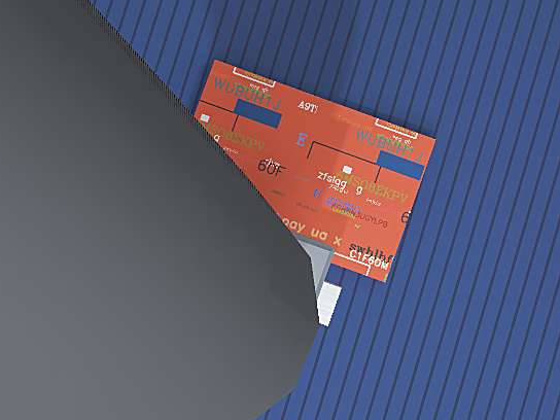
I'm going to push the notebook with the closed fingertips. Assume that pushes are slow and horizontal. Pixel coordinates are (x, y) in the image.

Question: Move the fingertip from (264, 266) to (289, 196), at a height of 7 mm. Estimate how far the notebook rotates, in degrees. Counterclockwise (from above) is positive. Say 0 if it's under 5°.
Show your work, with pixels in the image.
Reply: In the image, it goes mostly up.
The center of mass is at (298, 170).
The push's line passes through the center of mass.
Pushing up, through the center of mass, slides it with almost no turn.
Answer: 0
